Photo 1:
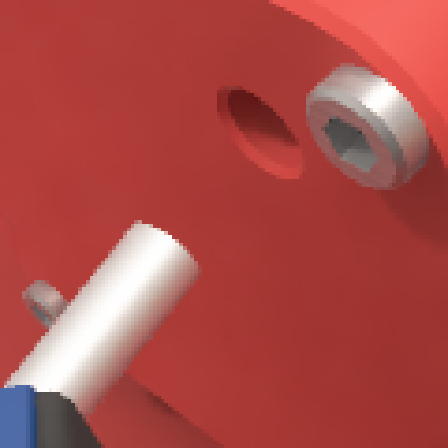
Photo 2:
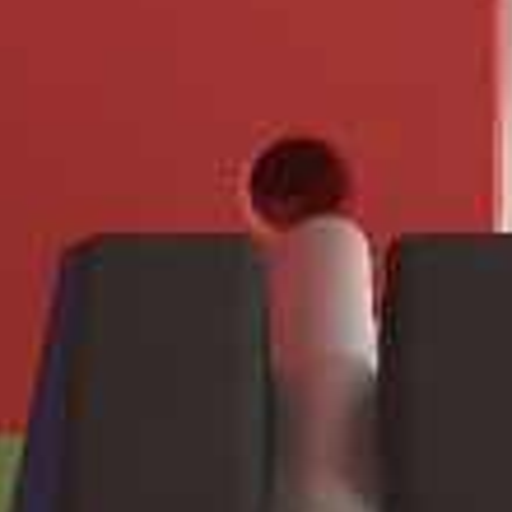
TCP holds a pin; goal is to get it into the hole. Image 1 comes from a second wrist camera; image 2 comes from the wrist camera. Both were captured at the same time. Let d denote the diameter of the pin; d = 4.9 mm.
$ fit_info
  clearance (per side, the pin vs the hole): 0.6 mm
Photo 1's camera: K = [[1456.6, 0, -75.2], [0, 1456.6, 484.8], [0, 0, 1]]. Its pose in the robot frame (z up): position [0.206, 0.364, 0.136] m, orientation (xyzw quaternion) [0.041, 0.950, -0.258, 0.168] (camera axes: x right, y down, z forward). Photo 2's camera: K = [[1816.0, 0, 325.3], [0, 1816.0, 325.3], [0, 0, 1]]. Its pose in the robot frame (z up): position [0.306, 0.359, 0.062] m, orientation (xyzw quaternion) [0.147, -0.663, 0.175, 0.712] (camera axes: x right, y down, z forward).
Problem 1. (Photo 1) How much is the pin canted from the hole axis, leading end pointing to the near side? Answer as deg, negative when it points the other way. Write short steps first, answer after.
Leading end at x=166, y=251
10 mm back along its center line: x=59, y=384
If it were straight, that would be at x=41, y=368
The difference has a component of 0.1 px to the near side
At about 3.7 px/mm, that's 0.1 / 3.7 = 0.0 mm
Its rear end leans asin(0.0 / 10) = 0° that way
Answer: 0

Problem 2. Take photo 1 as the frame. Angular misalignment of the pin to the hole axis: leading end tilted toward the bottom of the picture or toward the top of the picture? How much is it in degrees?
Up, 8 degrees

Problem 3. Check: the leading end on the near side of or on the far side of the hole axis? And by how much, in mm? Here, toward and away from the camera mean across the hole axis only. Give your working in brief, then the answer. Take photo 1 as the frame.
Leading end at x=166, y=251, hole at x=259, y=133
Gap along the axis ≈ 9.8 mm
Pushed straight in, it lands at x=285, y=139
Its miss has a component of 15.6 px to the near side
Scale that way ≈ 7.34 px/mm
Offset = 15.6 / 7.34 = 2.1 mm
Answer: Near side, 2.1 mm
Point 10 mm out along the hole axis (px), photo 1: x=140, y=245
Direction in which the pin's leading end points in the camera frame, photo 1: [0.62, -0.78, 0.10]
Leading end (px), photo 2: x=325, y=257
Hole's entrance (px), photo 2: x=297, y=188
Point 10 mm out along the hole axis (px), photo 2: x=308, y=217
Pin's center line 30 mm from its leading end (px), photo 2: x=325, y=483
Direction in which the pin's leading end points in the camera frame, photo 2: [0.00, -0.34, 0.94]
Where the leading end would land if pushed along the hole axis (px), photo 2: x=313, y=225
